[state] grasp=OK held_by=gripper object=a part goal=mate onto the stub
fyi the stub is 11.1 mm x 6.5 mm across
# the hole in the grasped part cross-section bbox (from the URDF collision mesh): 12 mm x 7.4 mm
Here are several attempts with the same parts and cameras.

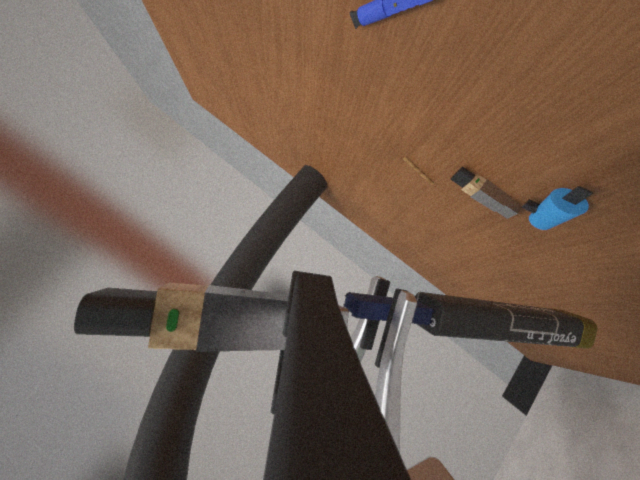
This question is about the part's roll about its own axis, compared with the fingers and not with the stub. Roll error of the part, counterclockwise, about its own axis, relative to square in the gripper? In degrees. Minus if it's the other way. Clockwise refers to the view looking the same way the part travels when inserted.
+16.9
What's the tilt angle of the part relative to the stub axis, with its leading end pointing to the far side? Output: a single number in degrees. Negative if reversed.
-0.6
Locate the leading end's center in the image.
(338, 322)

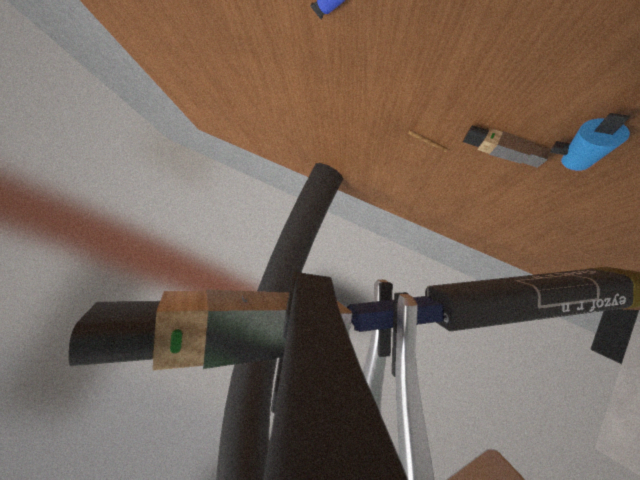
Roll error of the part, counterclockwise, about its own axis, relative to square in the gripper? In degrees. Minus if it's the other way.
+6.7
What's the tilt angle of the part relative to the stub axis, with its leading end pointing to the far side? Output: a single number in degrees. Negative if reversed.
+15.5
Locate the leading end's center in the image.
(339, 319)

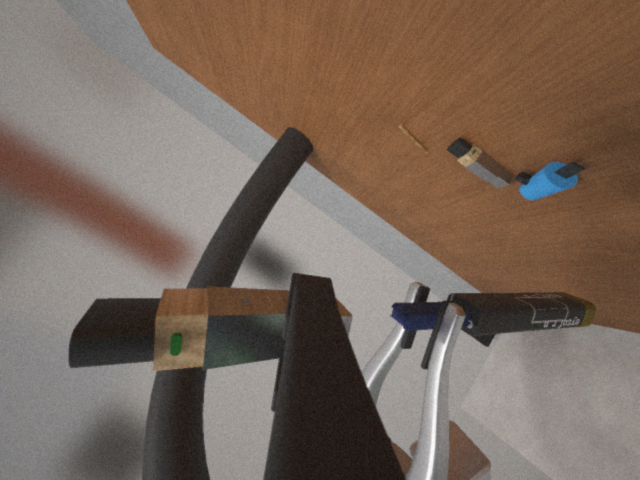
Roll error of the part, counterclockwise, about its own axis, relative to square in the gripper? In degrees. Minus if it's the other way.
0.0
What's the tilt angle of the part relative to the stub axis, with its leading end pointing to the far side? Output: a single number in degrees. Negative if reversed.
0.0
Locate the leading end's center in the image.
(339, 318)

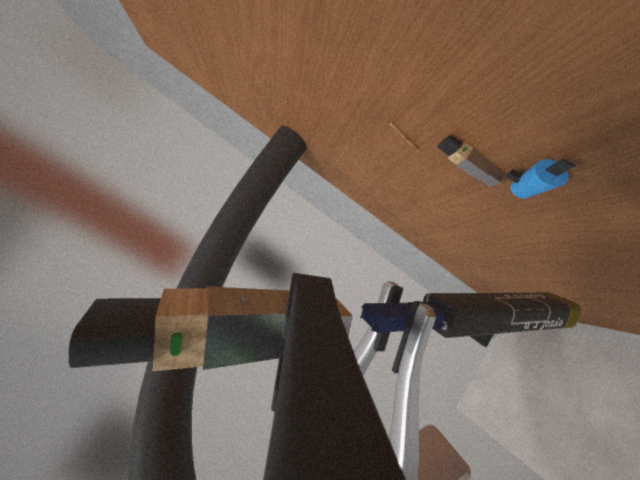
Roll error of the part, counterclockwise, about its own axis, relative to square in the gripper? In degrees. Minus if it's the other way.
0.0
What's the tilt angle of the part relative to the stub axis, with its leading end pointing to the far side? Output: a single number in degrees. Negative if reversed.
0.0
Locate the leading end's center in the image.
(339, 318)
